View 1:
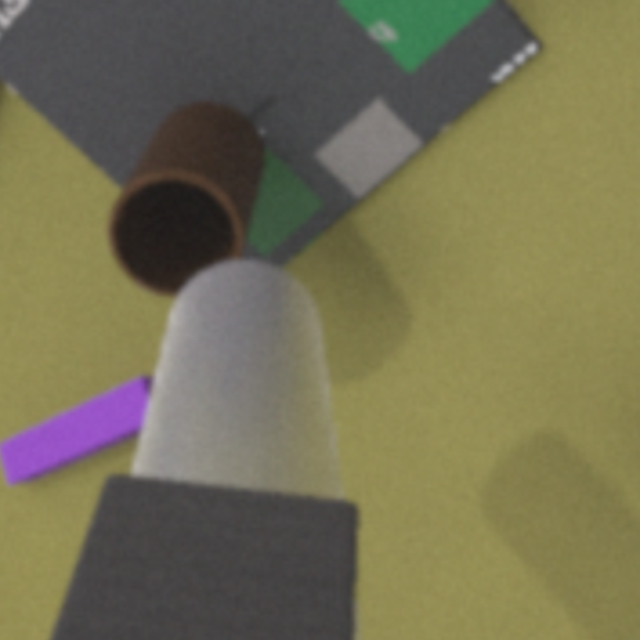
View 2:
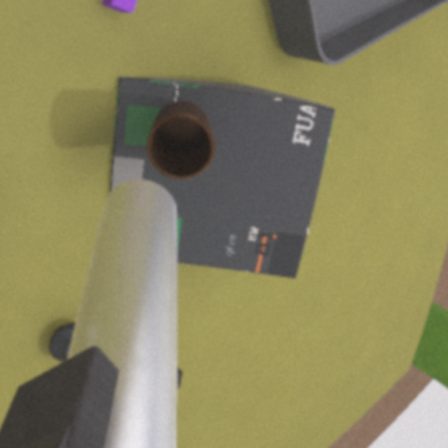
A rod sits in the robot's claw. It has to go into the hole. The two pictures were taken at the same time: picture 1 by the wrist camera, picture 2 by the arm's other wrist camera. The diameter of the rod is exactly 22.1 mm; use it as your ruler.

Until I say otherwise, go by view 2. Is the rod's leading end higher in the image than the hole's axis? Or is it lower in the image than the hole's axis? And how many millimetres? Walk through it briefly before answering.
Tip at (139, 212), hole at (180, 147)
Gap along the axis ≈ 38.0 mm
Pushed straight in, it lands at (148, 178)
Its miss has a component of 31.7 px down in the image
Scale that way ≈ 2.59 px/mm
Offset = 31.7 / 2.59 = 12.2 mm
=> Lower, 12.2 mm
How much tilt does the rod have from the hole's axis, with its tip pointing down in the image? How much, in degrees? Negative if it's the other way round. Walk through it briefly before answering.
Tip at (139, 212)
50 mm back along its center line: (126, 325)
If it were straight, that would be at (118, 293)
The difference has a component of 34.1 px down in the image
At about 3.97 px/mm, that's 34.1 / 3.97 = 8.6 mm
Its tail end leans asin(8.6 / 50) = 10° that way, so its tip points up in the image
=> -10
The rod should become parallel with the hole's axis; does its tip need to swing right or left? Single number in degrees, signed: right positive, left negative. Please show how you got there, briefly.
Tip at (139, 212)
50 mm back along its center line: (126, 325)
If it were straight, that would be at (118, 293)
The difference has a component of 6.9 px right
At about 4.64 px/mm, that's 6.9 / 4.64 = 1.5 mm
Its tail end leans asin(1.5 / 50) = 2° that way, so its tip points left
=> 2
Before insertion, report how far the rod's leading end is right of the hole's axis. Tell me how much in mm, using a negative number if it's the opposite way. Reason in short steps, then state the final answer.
Tip at (139, 212), hole at (180, 147)
Gap along the axis ≈ 38.0 mm
Pushed straight in, it lands at (148, 178)
Its miss has a component of 31.3 px left
Scale that way ≈ 2.72 px/mm
Offset = 31.3 / 2.72 = 11.5 mm
=> -11.5
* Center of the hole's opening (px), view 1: (174, 237)
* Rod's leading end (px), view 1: (244, 332)
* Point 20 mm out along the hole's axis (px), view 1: (154, 286)
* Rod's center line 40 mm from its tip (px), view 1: (238, 456)
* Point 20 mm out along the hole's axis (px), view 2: (180, 160)
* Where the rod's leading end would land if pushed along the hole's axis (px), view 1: (267, 229)
